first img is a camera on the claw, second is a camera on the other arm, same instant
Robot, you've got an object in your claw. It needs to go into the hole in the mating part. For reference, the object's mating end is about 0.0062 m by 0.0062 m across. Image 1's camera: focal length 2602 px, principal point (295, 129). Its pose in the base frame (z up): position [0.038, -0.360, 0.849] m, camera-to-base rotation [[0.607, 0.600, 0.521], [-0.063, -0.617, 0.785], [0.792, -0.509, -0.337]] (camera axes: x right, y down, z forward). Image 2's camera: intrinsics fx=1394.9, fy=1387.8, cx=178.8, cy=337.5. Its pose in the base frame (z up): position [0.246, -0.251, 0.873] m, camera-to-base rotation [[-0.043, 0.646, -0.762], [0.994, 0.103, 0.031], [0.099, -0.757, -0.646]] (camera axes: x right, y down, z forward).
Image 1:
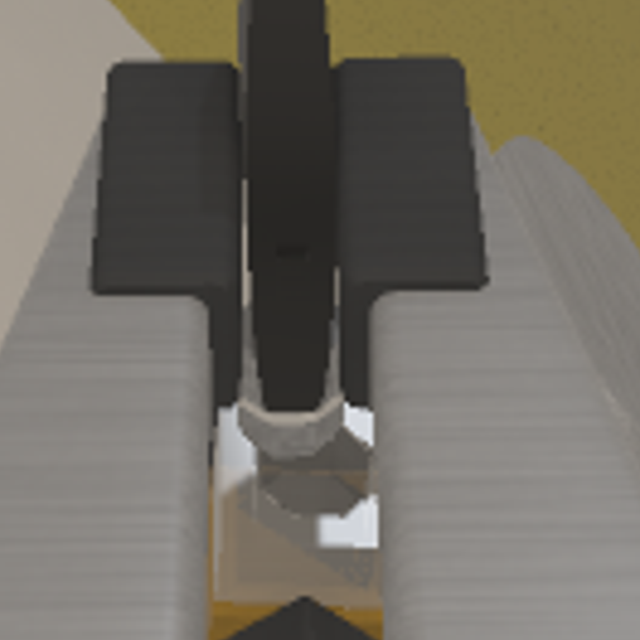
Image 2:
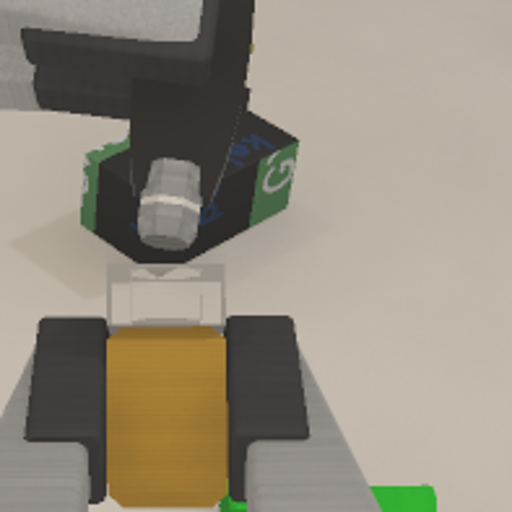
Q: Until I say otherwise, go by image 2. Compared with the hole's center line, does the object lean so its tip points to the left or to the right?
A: left
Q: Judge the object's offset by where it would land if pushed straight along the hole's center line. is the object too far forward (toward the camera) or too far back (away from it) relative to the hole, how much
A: too far back, 2 mm
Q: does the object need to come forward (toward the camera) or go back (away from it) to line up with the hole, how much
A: forward, 2 mm
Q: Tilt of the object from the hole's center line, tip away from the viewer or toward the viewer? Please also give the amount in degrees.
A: toward, 6°
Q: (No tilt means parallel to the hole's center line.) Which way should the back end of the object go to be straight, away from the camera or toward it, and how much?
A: Toward the camera, 6 degrees.
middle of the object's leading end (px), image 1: (290, 429)
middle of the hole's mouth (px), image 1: (316, 467)
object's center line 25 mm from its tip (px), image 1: (285, 86)
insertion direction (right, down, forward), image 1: [-0.10, 0.72, 0.69]
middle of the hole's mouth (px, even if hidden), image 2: (166, 273)
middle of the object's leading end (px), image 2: (165, 242)
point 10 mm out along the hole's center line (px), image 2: (165, 178)
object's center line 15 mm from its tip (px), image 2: (184, 109)
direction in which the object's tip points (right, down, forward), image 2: [-0.14, 0.97, -0.22]
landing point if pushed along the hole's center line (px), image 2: (165, 276)
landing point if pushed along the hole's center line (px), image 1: (285, 466)
